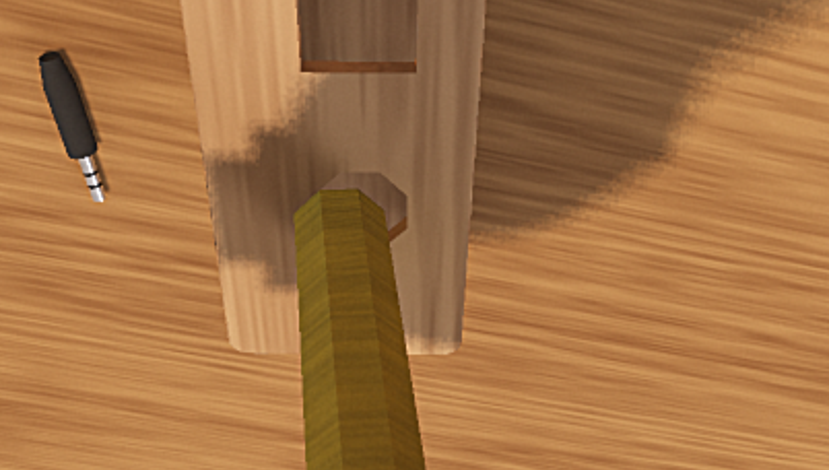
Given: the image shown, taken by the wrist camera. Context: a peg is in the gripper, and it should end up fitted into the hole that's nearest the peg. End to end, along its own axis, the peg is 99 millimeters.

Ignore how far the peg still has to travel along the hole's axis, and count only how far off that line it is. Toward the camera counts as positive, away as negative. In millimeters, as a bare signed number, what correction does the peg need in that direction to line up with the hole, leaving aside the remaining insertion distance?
2
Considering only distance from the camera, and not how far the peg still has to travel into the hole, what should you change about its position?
Move it closer to the camera
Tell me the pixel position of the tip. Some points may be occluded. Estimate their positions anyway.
(339, 223)
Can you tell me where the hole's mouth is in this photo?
(361, 212)
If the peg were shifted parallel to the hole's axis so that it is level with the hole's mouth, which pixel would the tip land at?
(339, 220)
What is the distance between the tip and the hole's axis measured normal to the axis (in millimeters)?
5
